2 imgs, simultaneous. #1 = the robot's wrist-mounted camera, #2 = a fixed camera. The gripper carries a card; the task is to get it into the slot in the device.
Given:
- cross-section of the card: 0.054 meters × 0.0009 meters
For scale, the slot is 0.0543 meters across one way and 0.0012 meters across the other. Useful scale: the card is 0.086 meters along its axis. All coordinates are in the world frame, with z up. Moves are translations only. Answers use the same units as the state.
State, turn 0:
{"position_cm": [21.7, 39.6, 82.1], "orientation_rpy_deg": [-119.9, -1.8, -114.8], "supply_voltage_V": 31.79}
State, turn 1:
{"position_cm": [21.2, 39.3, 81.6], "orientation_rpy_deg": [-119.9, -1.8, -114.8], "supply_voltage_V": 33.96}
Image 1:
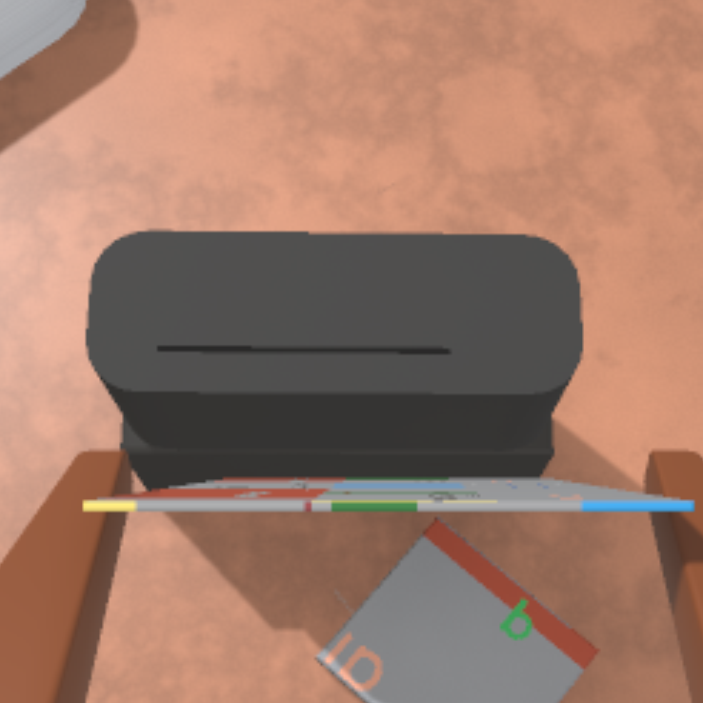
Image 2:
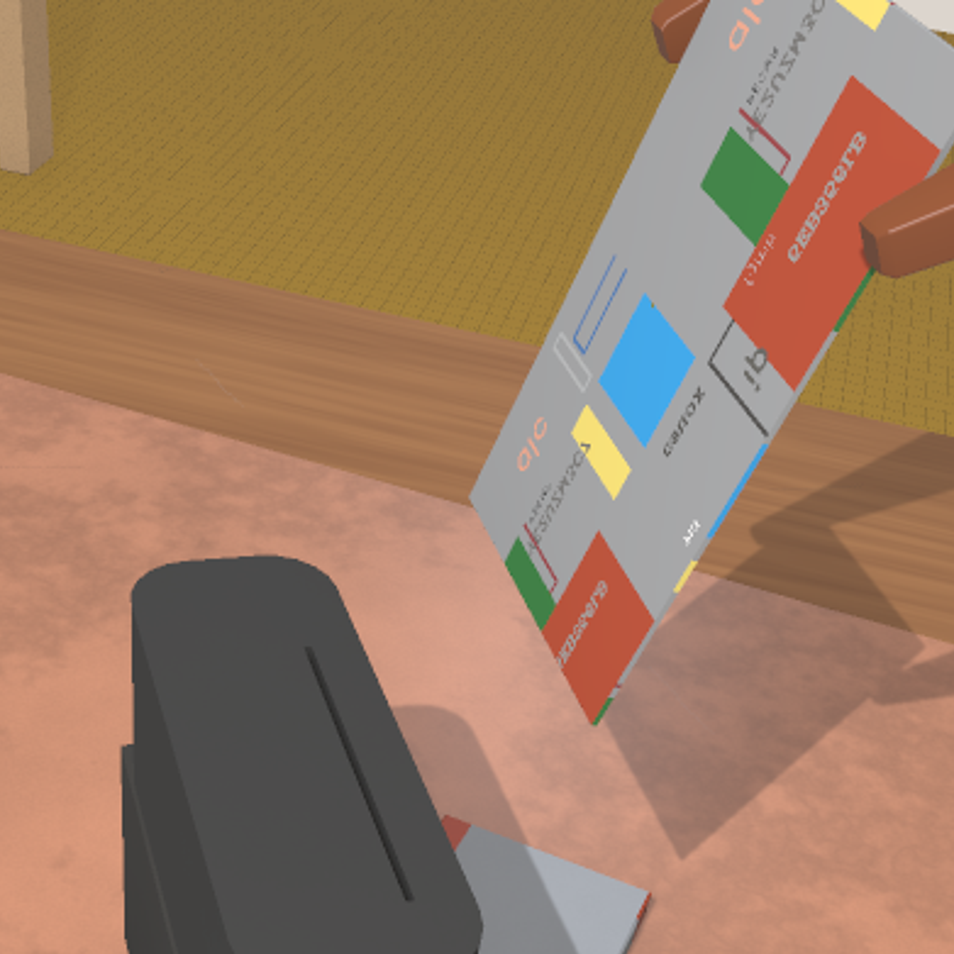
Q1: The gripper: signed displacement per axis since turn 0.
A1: [-0.5, -0.3, -0.5]
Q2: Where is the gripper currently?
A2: [21.2, 39.3, 81.6]
